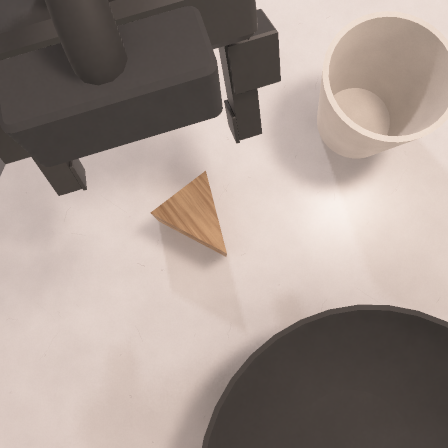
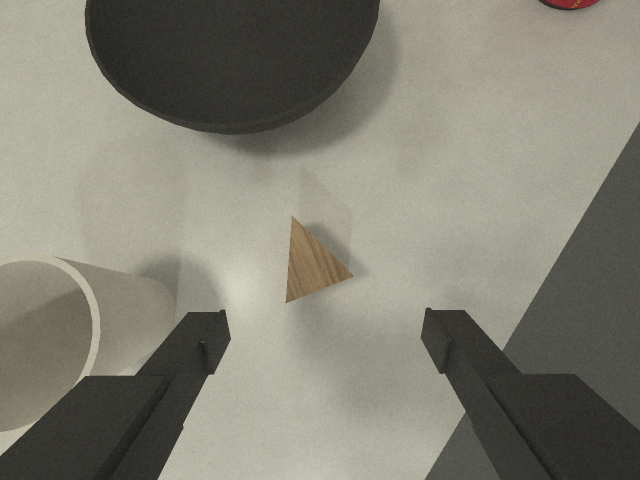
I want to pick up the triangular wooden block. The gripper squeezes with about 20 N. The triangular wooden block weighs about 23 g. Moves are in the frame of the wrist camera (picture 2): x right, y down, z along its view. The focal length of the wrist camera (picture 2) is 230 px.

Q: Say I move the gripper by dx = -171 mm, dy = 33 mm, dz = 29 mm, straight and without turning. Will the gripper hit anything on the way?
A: Yes
